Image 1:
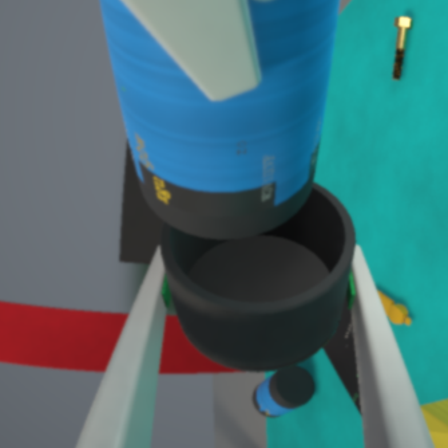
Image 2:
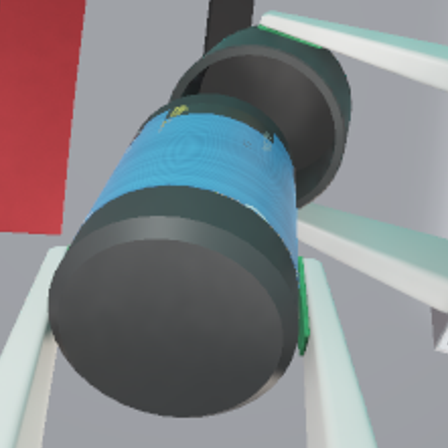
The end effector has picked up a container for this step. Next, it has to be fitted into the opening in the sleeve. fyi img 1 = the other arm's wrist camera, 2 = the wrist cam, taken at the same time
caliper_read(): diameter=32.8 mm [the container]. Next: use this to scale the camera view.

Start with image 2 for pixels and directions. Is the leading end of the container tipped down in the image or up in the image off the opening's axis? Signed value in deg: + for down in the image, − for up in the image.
-1
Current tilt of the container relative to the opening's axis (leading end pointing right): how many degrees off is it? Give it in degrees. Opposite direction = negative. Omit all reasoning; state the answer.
-9
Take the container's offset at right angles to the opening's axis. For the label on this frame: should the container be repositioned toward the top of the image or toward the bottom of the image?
Top
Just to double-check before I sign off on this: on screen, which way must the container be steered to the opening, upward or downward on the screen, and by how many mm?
Upward, 4.2 mm
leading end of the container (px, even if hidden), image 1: (226, 172)
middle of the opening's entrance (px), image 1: (257, 229)
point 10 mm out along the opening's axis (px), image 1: (256, 191)
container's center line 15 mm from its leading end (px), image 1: (224, 111)
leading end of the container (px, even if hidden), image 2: (211, 169)
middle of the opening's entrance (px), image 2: (252, 135)
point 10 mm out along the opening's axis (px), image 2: (243, 152)
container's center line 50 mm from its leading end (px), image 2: (173, 315)
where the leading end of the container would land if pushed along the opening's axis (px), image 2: (223, 151)
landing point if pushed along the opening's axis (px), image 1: (229, 212)
